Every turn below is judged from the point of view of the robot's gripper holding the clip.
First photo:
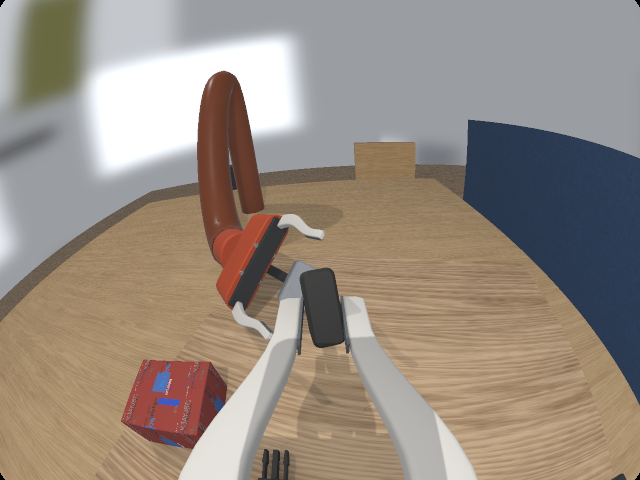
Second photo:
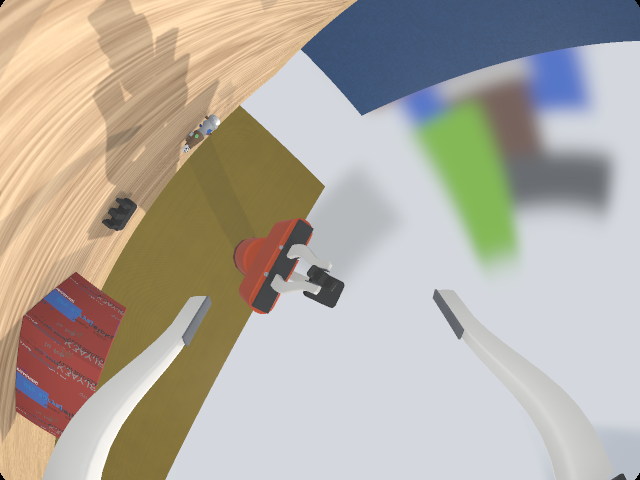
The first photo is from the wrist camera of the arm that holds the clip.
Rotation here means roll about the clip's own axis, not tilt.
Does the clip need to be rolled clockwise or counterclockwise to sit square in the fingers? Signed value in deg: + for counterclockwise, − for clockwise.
-9

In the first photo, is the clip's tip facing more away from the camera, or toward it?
away
